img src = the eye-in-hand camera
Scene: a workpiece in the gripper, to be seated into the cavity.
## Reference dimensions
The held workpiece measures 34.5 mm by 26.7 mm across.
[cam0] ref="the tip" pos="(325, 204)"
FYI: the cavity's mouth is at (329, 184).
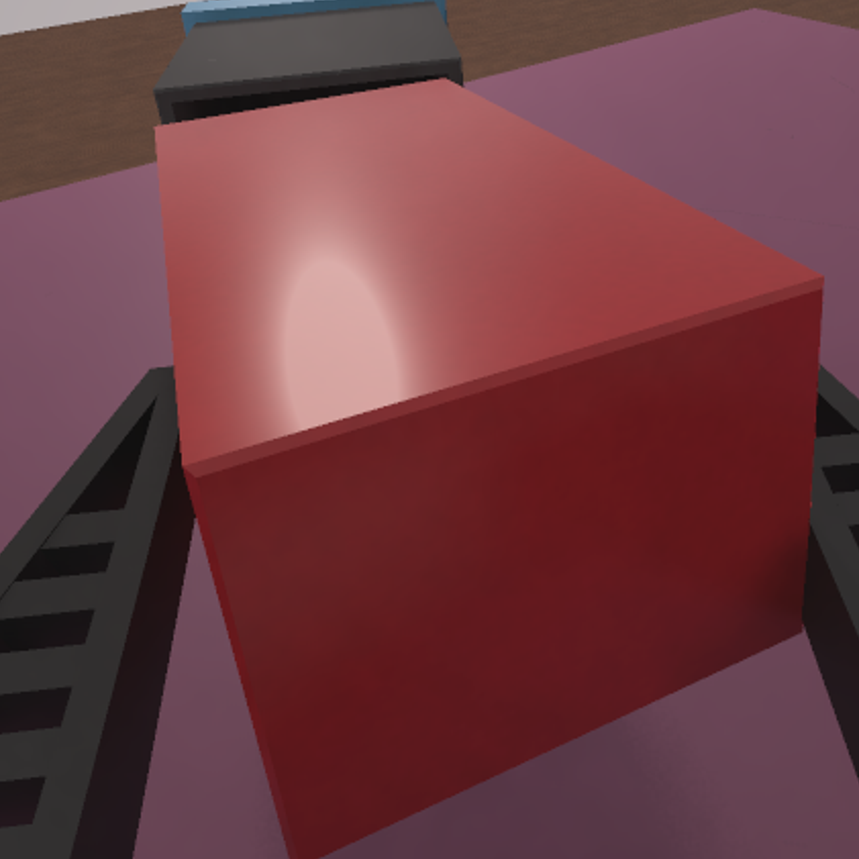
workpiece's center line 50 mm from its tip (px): (457, 405)
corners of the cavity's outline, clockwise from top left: (171, 102), (449, 73), (465, 254), (216, 288)
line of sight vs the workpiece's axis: 20.6°
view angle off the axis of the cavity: 23.8°
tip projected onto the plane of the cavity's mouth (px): (326, 173)
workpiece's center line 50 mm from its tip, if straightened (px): (315, 495)

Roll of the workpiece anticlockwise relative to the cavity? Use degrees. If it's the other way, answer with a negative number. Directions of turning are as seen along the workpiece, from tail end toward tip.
0.0

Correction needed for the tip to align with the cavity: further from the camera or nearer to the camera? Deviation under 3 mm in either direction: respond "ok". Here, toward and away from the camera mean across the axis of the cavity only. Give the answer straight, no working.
ok

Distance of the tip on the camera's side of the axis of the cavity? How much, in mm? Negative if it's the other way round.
2

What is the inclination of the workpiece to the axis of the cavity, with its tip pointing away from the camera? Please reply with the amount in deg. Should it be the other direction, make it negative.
7.9

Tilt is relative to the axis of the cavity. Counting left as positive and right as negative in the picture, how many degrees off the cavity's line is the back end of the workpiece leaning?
-11.5°
